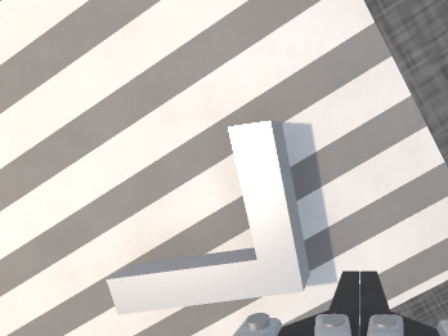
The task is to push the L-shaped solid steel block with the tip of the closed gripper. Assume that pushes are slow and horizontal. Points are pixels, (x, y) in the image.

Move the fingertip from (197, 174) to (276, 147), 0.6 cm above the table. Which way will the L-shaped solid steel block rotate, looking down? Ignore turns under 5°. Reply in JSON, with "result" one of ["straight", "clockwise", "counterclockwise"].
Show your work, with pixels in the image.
In the image, it goes mostly right.
The center of mass is at (235, 243). Projected to the push's height, it's at (239, 239).
The push's line passes above the center of mass.
Pushing right, above the center of mass, turns it clockwise.
Answer: {"result": "clockwise"}
